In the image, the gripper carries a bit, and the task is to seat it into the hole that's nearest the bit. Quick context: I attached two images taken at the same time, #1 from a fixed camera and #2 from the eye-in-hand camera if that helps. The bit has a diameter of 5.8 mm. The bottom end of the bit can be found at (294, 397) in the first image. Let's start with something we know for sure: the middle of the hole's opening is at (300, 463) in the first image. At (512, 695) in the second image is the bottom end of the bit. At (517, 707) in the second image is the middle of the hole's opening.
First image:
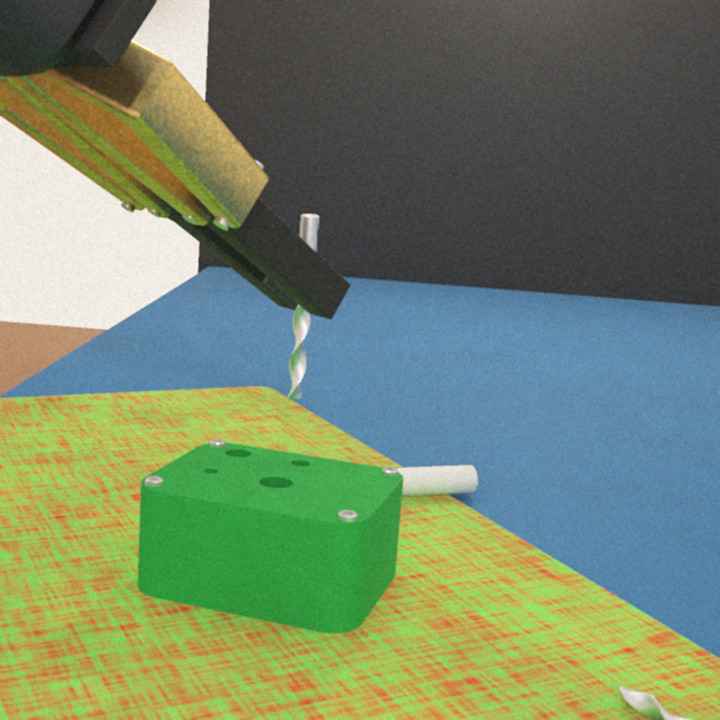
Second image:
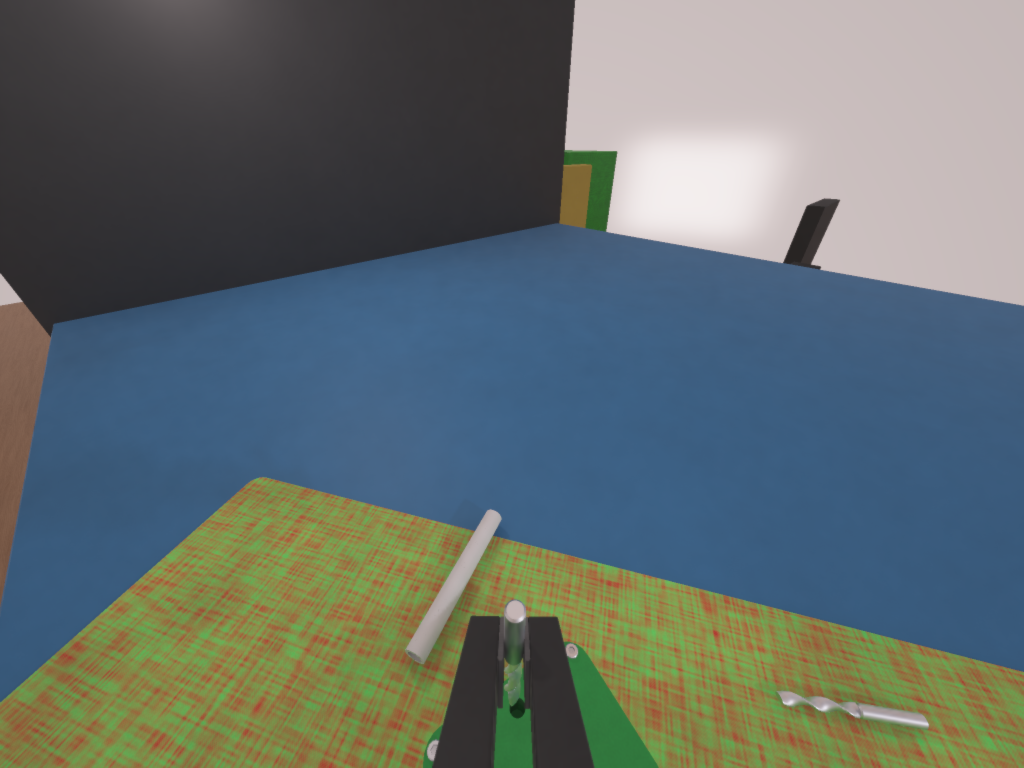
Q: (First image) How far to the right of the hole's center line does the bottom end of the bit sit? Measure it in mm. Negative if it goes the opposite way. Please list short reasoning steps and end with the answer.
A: Lower end at (294, 397), hole at (300, 463)
Gap along the axis ≈ 22.5 mm
Pushed straight in, it lands at (290, 462)
Its miss has a component of 9.8 px to the left
Scale that way ≈ 2.99 px/mm
Offset = 9.8 / 2.99 = 3.3 mm
So: -3.3
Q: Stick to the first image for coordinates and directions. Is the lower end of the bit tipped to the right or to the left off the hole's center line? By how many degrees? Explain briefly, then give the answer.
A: Lower end at (294, 397)
50 mm back along its center line: (307, 246)
If it were straight, that would be at (304, 246)
The difference has a component of 3.3 px to the right
At about 3.12 px/mm, that's 3.3 / 3.12 = 1.1 mm
Its tail end leans asin(1.1 / 50) = 1° that way, so its lower end points to the left
So: 1 deg left
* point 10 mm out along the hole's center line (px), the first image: (302, 434)
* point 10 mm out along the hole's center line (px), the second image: (517, 698)
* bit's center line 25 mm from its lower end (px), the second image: (513, 666)
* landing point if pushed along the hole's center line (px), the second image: (511, 716)
